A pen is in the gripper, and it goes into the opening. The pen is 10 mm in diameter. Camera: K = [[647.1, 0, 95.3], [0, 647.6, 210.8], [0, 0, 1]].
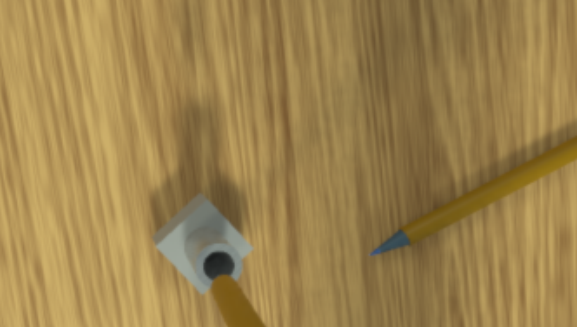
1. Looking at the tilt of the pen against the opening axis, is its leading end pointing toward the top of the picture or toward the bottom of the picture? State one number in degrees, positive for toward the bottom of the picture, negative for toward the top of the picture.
2
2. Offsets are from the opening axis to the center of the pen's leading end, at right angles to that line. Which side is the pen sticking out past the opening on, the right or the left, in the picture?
left
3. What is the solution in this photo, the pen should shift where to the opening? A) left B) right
B
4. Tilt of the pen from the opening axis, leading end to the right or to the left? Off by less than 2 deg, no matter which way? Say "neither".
right
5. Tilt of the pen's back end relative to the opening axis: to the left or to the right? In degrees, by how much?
left, 3 deg
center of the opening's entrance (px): (218, 266)
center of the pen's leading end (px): (217, 276)
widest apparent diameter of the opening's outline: 32 px
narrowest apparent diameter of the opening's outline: 30 px
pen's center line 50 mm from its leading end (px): (238, 313)
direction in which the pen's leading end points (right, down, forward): [0.06, -0.13, 0.99]
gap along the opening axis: 0.0149 m
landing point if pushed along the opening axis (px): (211, 266)
